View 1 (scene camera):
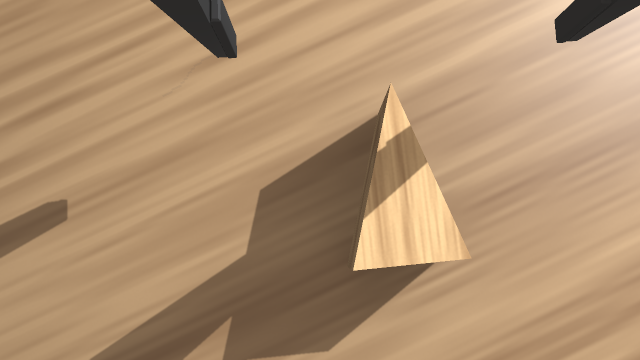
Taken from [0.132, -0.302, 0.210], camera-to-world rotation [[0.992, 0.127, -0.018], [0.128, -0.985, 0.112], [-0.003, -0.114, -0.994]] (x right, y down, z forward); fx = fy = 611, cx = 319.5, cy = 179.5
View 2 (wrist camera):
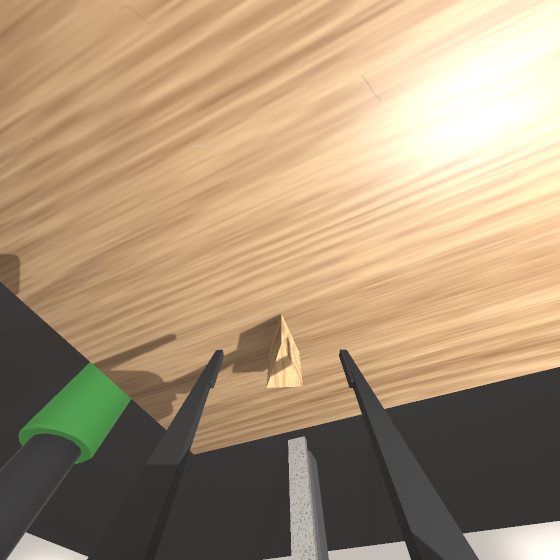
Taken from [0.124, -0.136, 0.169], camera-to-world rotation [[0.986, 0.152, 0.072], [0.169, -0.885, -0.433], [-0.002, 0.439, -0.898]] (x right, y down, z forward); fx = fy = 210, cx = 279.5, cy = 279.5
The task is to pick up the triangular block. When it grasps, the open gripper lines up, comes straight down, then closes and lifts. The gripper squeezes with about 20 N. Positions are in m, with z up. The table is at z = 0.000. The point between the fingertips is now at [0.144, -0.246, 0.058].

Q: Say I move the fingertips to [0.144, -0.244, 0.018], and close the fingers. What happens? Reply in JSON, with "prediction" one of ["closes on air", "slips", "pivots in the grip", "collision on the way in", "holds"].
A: {"prediction": "closes on air"}
